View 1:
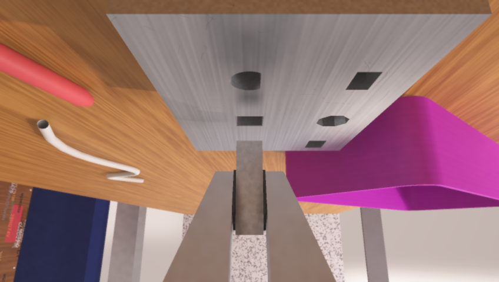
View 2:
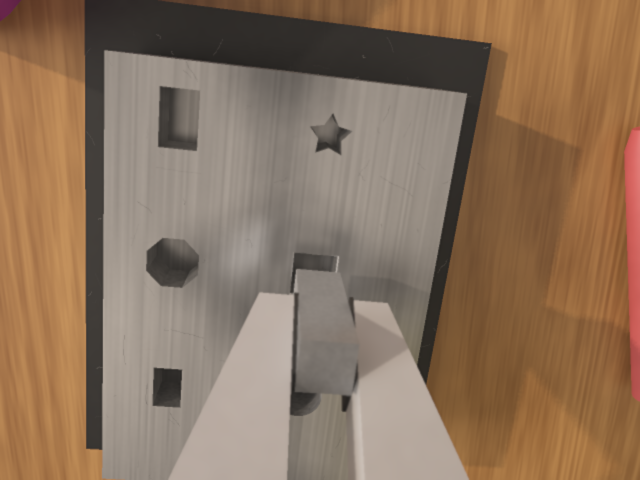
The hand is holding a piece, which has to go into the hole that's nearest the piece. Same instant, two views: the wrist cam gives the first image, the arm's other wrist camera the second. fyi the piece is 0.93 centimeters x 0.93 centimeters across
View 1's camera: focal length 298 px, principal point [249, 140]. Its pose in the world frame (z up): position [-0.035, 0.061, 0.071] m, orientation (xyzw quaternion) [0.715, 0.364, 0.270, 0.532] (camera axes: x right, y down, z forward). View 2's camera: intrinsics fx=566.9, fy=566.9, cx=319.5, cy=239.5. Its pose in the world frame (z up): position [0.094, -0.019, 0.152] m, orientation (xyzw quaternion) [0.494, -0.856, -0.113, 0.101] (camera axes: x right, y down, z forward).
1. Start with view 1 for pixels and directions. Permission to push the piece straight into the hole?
Yes. It's lined up and straight, so push it straight in.
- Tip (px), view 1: [249, 144]
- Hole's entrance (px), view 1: [249, 121]
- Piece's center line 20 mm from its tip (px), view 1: [249, 198]
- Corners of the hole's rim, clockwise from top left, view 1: [235, 116], [262, 116], [261, 125], [237, 125]
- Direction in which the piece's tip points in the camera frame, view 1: [0.00, -0.96, 0.29]
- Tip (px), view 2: [315, 291]
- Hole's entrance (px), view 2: [313, 275]
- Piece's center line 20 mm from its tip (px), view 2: [321, 333]
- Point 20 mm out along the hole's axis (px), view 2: [318, 311]
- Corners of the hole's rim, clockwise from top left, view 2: [294, 253], [337, 256], [332, 297], [289, 293]
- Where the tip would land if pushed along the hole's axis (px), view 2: [313, 275]
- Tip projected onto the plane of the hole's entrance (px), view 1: [249, 121]

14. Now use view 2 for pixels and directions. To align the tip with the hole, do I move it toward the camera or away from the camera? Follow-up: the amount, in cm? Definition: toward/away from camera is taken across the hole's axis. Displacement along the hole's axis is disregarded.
0.01 cm toward
